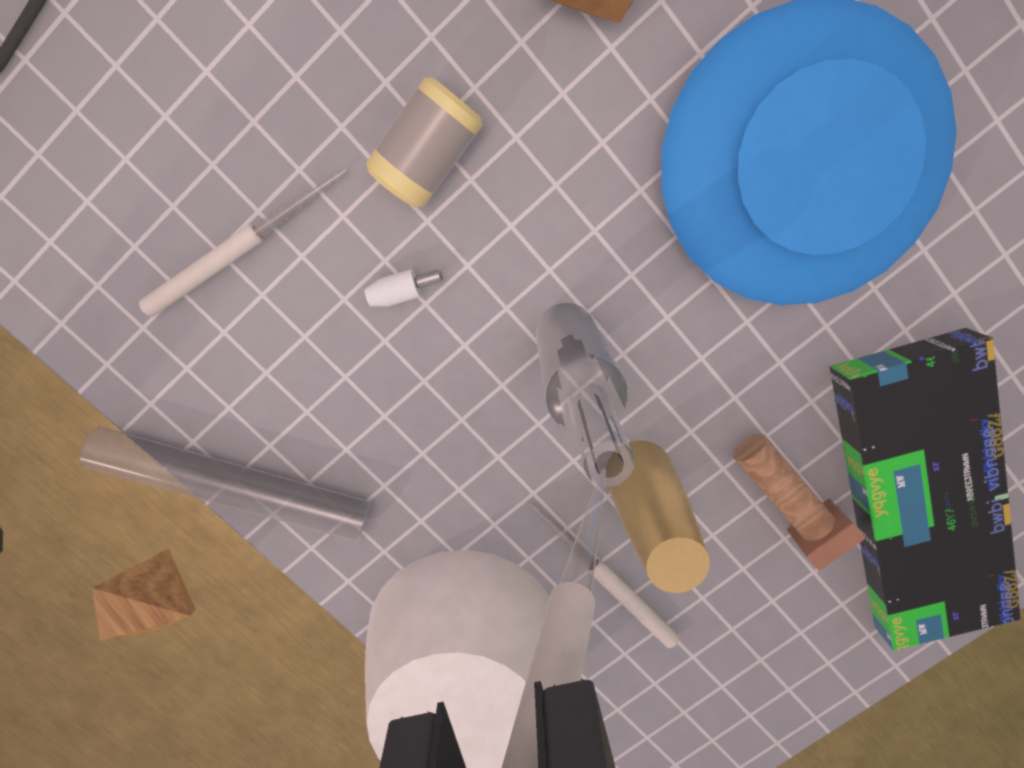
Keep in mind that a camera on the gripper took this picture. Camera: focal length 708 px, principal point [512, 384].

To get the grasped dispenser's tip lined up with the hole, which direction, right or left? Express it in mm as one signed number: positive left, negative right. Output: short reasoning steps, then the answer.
Tip at [603, 470], hole at [609, 464]
Gap along the axis ≈ 3.4 mm
Pushed straight in, it lands at [601, 465]
Its miss has a component of 7.4 px left
Scale that way ≈ 4.15 px/mm
Offset = 7.4 / 4.15 = 1.8 mm
Final answer: -1.8
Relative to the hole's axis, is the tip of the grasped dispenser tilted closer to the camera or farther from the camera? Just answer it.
closer
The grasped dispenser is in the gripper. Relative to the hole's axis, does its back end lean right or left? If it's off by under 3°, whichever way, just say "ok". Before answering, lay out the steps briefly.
Tip at [603, 470]
50 mm back along its center line: [568, 617]
If it were straight, that would be at [641, 594]
The difference has a component of 77.3 px left
At about 5.79 px/mm, that's 77.3 / 5.79 = 13.4 mm
Its back end leans asin(13.4 / 50) = 16° that way, so its tip points right
Final answer: left
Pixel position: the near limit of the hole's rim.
[605, 451]
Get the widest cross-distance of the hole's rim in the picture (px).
29
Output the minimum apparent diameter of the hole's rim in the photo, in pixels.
26
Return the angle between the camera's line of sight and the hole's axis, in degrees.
25
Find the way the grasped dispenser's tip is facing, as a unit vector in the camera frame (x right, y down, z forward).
[0.24, -0.40, 0.88]
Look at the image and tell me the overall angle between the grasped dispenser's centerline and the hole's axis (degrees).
16
